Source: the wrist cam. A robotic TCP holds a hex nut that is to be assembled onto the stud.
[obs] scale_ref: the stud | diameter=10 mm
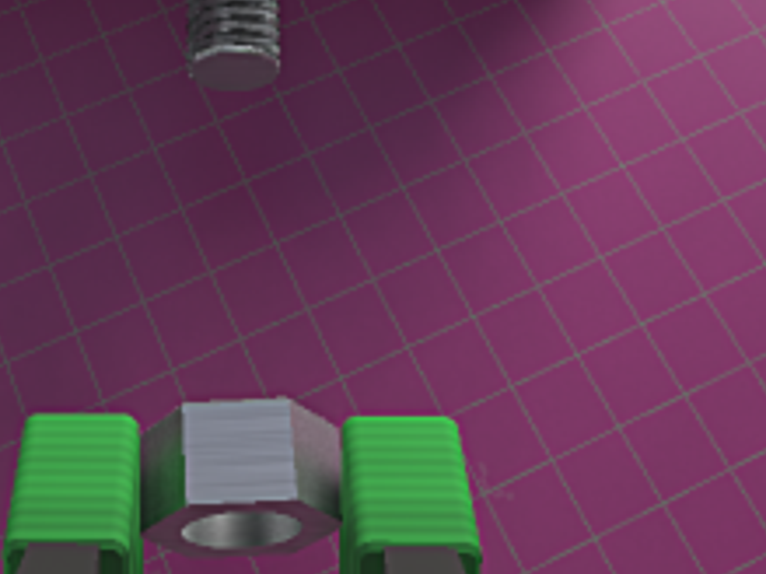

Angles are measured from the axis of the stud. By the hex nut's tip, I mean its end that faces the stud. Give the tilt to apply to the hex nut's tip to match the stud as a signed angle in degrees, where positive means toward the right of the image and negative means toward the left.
+3°
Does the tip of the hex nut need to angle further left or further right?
Further right
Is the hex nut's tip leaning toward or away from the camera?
It's leaning away from the camera.
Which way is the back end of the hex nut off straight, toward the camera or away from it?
Toward the camera, by 5°.
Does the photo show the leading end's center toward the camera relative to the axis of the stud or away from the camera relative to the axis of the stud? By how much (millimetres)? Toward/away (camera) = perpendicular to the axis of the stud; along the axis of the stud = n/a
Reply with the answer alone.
3 mm away
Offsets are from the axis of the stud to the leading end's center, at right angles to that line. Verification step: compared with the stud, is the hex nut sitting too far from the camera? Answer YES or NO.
YES
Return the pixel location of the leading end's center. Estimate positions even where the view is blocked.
(236, 430)
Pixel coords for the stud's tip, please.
(233, 72)
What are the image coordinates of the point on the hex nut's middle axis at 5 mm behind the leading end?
(239, 488)
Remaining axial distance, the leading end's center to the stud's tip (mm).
34 mm
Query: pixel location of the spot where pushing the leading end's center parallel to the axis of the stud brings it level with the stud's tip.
(233, 84)
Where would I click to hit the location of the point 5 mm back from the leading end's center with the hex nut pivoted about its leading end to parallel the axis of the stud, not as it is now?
(236, 489)
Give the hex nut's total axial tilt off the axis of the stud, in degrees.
6
